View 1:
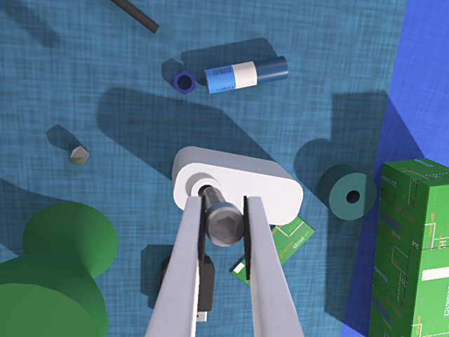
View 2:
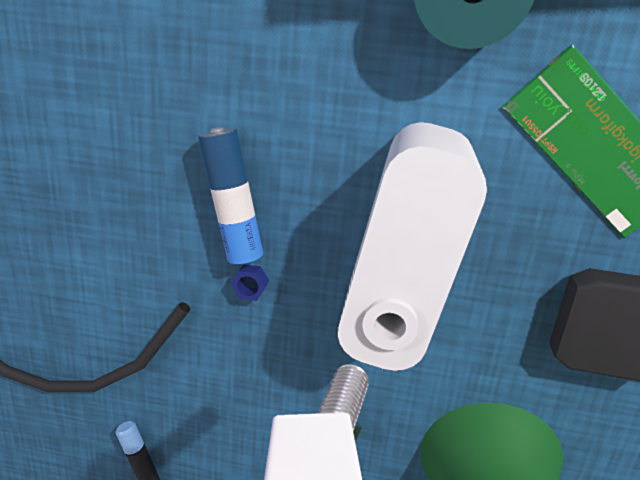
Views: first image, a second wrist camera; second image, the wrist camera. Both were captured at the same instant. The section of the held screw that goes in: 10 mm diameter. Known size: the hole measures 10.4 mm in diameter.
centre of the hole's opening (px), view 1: (206, 193)
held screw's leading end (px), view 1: (211, 196)
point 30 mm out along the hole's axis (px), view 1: (213, 214)
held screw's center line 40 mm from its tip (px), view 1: (223, 222)
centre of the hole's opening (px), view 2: (390, 326)
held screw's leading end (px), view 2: (351, 378)
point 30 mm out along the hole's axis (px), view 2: (384, 384)
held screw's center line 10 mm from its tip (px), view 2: (343, 401)
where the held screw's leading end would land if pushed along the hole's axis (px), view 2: (361, 325)
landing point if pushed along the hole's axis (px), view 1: (205, 177)
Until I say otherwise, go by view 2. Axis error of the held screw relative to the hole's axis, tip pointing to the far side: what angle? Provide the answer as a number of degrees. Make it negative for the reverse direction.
-1
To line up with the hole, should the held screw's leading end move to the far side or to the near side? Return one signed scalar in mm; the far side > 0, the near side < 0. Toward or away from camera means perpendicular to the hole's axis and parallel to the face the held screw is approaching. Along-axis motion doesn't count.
-1
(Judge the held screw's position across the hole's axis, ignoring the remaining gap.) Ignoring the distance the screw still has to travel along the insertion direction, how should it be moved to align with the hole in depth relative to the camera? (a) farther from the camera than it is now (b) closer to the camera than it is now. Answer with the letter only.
b
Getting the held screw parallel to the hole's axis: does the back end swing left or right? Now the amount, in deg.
right, 7°
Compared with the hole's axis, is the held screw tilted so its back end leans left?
yes
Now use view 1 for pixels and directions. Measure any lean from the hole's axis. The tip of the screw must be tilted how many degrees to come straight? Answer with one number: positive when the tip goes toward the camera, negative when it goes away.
+6°
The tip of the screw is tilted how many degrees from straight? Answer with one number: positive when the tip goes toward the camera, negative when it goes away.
-6°
